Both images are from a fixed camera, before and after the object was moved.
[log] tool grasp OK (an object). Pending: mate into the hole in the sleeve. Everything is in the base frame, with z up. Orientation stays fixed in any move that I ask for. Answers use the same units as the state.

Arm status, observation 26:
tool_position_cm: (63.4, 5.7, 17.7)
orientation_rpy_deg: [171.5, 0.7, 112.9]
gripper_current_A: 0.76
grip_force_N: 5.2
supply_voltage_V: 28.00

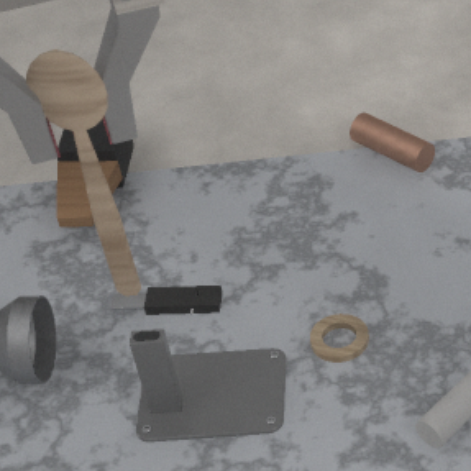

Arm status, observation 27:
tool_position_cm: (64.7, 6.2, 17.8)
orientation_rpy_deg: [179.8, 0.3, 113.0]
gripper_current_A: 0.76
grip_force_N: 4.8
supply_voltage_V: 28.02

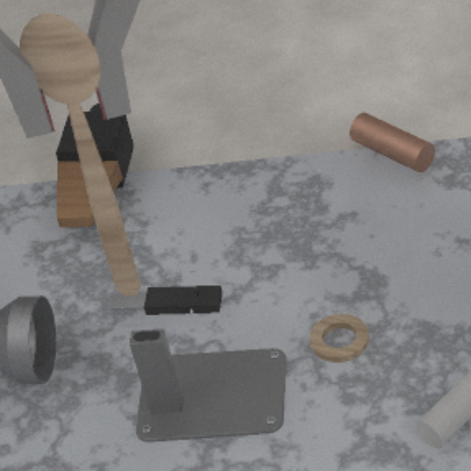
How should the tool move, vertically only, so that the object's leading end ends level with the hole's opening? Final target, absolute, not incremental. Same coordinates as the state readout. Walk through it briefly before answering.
Now at (64.7, 6.2, 17.8)
Move by (0.0, 0.0, -2.9)
x: 64.7 + 0.0 = 64.7
y: 6.2 + 0.0 = 6.2
z: 17.8 - 2.9 = 14.9
Answer: (64.7, 6.2, 14.9)

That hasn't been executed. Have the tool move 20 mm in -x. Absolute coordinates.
(62.7, 6.2, 17.8)

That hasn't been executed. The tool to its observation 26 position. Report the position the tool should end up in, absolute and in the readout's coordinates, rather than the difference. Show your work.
Now at (64.7, 6.2, 17.8)
Move by (-1.3, -0.5, -0.1)
x: 64.7 - 1.3 = 63.4
y: 6.2 - 0.5 = 5.7
z: 17.8 - 0.1 = 17.7
Answer: (63.4, 5.7, 17.7)
